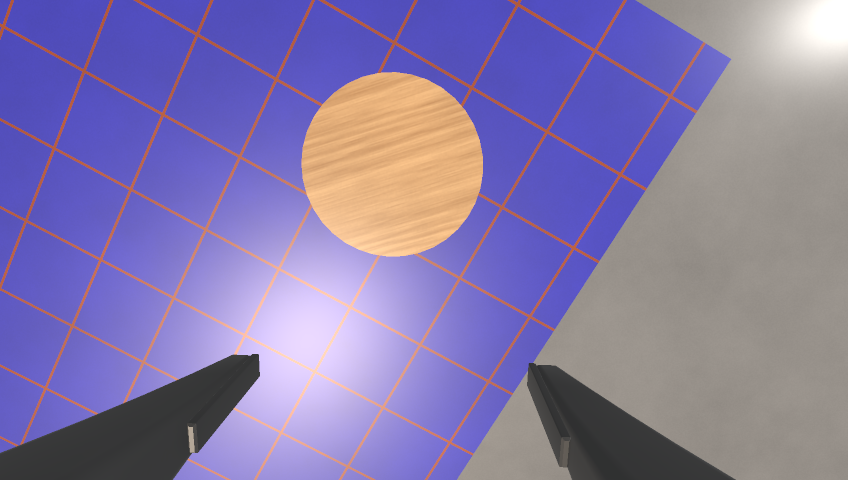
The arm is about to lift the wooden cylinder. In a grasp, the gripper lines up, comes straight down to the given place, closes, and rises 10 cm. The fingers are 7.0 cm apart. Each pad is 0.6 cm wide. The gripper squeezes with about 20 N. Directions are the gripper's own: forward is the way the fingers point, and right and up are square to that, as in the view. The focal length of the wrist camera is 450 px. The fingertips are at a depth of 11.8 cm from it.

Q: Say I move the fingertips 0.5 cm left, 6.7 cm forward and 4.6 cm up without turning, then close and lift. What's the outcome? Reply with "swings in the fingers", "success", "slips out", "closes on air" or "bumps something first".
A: success

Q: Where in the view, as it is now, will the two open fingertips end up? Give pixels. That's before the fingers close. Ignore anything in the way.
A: [309, 175] and [489, 180]

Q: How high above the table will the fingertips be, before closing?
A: 5.2 cm

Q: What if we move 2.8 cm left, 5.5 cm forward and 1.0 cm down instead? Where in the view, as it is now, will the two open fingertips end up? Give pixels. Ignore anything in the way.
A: [243, 321] and [423, 326]

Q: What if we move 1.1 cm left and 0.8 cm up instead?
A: [218, 335] and [488, 343]

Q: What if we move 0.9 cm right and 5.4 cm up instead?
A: [285, 158] and [578, 164]

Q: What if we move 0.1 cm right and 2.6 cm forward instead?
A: [294, 327] and [513, 334]

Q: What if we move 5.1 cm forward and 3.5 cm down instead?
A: [314, 389] and [495, 396]
